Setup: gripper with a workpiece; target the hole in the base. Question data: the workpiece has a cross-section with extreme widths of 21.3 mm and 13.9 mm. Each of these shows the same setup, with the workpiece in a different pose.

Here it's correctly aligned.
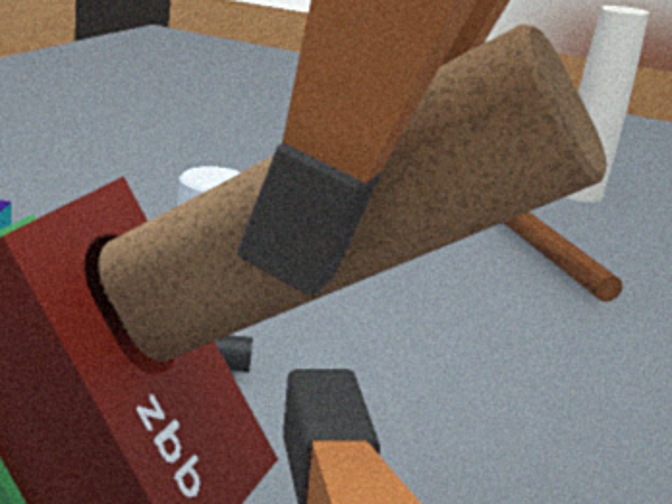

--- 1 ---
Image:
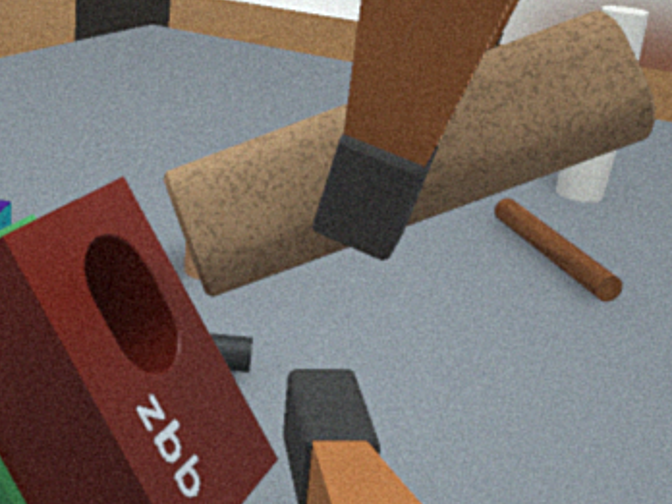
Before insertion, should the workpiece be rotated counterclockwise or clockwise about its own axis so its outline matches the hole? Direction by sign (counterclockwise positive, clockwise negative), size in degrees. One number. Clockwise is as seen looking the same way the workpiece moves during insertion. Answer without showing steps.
16
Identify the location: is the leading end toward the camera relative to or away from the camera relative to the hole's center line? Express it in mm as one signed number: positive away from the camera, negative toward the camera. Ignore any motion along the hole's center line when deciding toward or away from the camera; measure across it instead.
3.9
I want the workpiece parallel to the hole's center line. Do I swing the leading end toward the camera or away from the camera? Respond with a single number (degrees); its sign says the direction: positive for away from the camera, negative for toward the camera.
33
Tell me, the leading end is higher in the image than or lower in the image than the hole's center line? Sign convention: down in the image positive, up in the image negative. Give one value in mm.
-6.1
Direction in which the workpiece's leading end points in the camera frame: [-0.94, 0.35, 0.07]

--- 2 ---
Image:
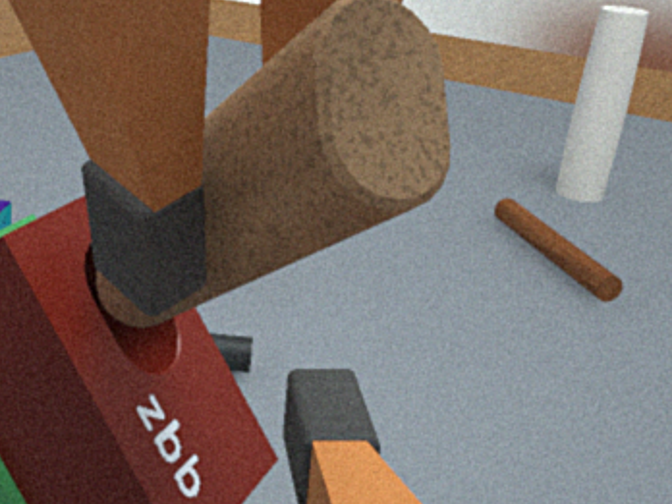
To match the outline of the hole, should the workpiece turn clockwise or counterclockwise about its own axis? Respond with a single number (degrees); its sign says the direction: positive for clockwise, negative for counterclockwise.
-32
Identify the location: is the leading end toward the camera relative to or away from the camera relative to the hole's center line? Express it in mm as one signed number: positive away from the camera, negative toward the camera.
-2.2
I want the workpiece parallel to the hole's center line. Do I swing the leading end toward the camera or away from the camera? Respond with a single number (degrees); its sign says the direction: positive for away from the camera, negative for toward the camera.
-31
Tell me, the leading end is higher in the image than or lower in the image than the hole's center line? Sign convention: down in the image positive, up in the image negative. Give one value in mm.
-5.9
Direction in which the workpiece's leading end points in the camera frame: [-0.32, 0.20, 0.93]

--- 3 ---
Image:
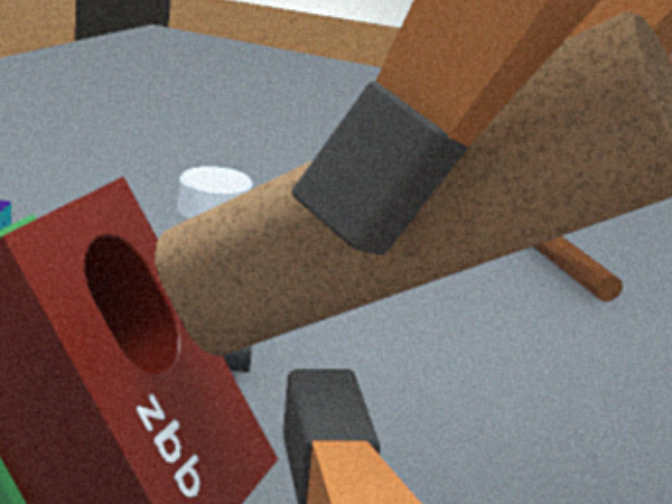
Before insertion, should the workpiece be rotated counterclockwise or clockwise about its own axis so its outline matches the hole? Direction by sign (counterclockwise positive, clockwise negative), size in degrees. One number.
0
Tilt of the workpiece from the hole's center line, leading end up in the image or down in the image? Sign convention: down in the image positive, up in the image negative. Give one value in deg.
-2
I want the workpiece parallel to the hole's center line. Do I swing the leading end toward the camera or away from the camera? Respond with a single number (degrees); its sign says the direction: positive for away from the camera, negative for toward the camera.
-2
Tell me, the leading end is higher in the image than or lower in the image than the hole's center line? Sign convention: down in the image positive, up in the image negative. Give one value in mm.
2.5
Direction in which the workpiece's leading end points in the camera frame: [-0.71, 0.32, 0.63]

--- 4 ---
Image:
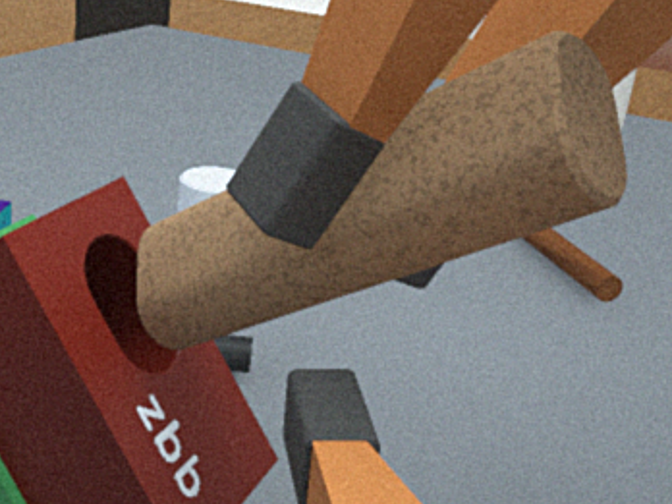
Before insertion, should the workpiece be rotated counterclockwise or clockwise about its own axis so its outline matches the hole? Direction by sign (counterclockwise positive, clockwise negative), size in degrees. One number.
39
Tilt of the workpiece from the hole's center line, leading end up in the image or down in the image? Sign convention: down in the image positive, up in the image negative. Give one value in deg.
-2
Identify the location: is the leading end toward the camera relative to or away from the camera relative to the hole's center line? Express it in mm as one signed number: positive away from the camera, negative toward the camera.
2.5
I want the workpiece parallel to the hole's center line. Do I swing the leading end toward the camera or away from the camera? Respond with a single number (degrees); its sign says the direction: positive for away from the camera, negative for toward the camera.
-10
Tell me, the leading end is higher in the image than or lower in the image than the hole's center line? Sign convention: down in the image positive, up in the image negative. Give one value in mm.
-0.1
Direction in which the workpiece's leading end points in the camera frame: [-0.63, 0.27, 0.73]

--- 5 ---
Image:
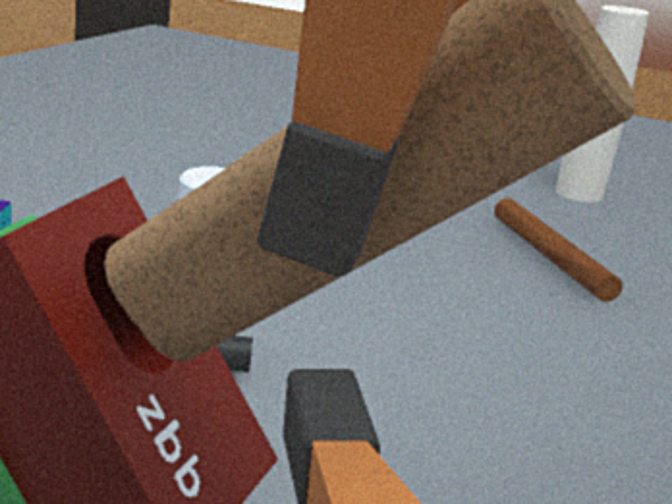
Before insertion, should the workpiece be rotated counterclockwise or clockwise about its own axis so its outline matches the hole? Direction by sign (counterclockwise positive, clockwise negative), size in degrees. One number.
-7
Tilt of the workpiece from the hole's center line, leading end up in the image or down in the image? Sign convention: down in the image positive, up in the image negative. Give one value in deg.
5
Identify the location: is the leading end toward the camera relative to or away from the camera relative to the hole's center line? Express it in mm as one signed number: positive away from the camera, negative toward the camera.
-5.2
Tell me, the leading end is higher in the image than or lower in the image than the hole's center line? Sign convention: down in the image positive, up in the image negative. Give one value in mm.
1.0
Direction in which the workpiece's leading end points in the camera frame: [-0.68, 0.44, 0.58]

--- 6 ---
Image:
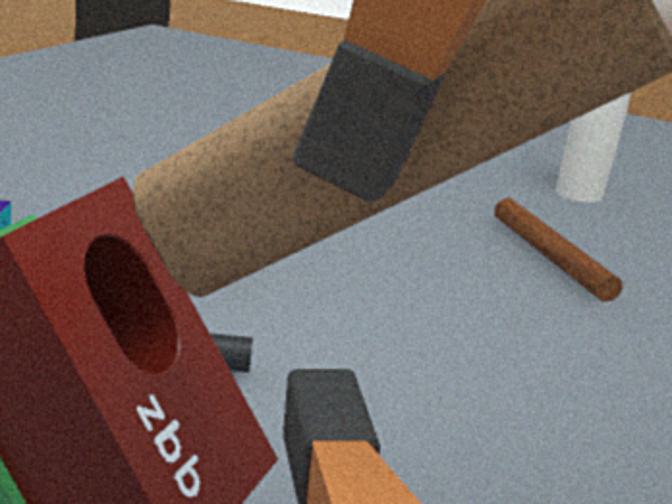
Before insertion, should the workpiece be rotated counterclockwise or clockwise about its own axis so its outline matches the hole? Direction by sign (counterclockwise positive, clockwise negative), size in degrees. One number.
0
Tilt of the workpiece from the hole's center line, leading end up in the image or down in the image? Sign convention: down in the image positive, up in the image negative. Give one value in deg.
1
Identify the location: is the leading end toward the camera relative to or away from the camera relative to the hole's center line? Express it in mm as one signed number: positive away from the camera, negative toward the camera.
-1.1
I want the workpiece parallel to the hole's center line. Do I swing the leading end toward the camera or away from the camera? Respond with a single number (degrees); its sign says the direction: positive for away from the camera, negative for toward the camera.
6
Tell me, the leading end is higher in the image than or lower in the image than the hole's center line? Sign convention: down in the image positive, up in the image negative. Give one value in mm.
-7.0
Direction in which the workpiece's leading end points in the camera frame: [-0.77, 0.40, 0.51]
